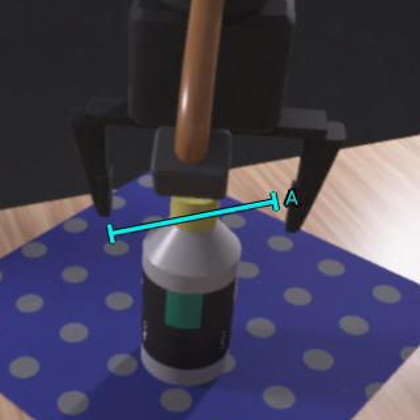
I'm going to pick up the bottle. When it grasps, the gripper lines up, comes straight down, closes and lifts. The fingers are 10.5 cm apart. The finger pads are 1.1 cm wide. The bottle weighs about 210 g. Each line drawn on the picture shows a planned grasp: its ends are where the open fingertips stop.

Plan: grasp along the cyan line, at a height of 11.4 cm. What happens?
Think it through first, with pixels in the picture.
Open fingertips: (110, 233) and (274, 201)
Way in: clear.
The fingers overlap it by 1.8 cm from their tips.
Width at the pads: 2.7 cm
Once gripped, the pads press on it head-on.
Weight: about 210 g
Center of mass: (188, 293), 0.1 cm horizontally from the middle of where it's gripped
The pads can hold that.
Answer: It's held firmly, and lifts cleanly.
